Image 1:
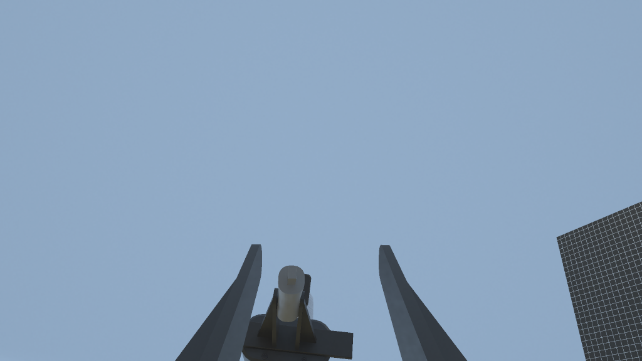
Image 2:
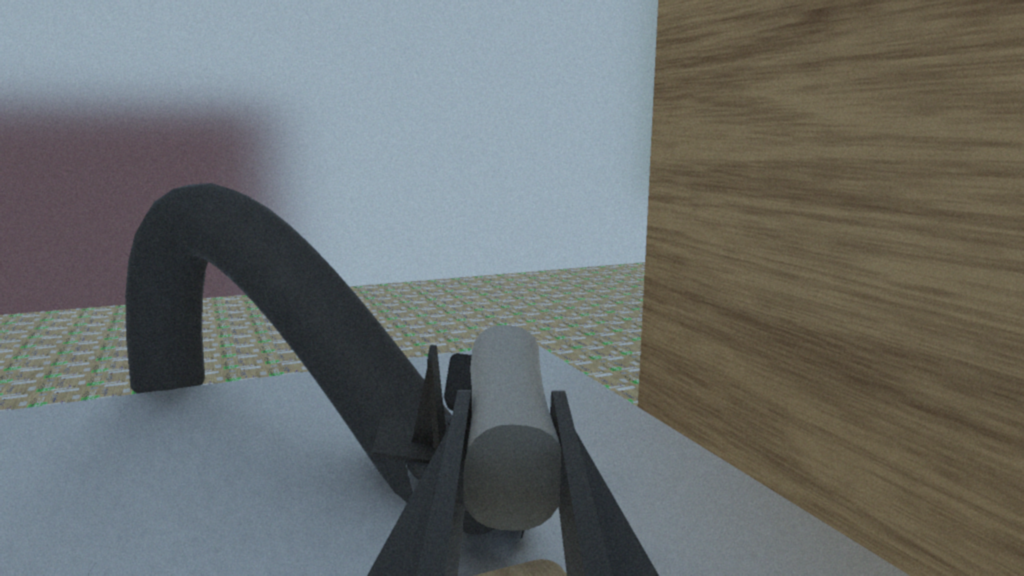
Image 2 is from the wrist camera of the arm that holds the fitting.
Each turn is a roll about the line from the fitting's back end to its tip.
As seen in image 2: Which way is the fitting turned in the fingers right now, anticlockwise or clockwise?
Clockwise
